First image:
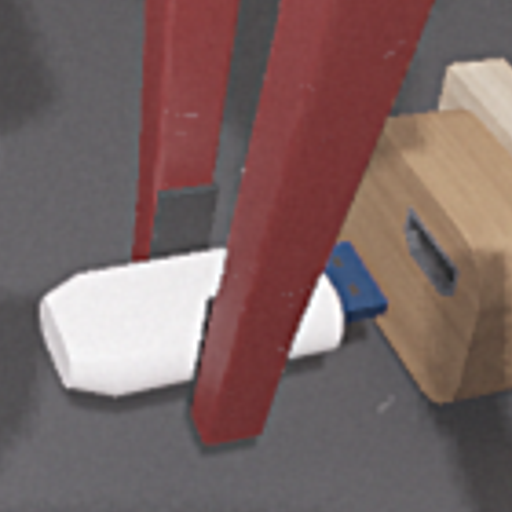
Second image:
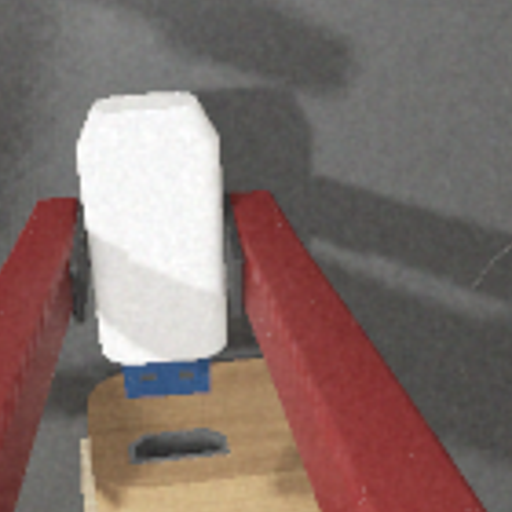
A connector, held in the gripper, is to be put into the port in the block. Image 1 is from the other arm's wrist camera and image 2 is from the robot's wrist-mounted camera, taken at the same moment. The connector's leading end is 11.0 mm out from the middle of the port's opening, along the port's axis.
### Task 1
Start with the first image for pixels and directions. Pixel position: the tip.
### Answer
(367, 281)
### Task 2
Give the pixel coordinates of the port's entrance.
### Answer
(429, 256)
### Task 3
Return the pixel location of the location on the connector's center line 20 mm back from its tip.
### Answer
(248, 304)
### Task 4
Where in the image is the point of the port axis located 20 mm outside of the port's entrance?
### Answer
(313, 276)
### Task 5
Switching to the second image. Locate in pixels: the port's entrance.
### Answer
(177, 445)
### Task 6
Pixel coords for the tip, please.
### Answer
(168, 388)
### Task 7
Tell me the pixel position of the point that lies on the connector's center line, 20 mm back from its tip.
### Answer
(159, 285)
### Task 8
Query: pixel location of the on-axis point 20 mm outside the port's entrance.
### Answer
(172, 351)
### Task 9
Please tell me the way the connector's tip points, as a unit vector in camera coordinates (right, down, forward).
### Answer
[0.08, 0.87, 0.48]
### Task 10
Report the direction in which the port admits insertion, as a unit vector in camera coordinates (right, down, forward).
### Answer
[0.05, 0.88, 0.48]
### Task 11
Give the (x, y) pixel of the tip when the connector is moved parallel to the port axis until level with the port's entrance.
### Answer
(171, 437)
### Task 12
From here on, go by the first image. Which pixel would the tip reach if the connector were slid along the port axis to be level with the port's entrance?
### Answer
(429, 270)
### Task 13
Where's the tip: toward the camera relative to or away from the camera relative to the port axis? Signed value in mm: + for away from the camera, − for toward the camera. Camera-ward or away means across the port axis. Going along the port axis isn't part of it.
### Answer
0.8
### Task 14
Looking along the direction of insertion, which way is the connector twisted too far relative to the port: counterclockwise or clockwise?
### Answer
clockwise
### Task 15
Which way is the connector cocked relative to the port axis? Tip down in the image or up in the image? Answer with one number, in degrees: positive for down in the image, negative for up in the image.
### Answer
-1
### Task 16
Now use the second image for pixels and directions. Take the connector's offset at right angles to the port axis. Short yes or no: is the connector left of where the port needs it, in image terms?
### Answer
Yes
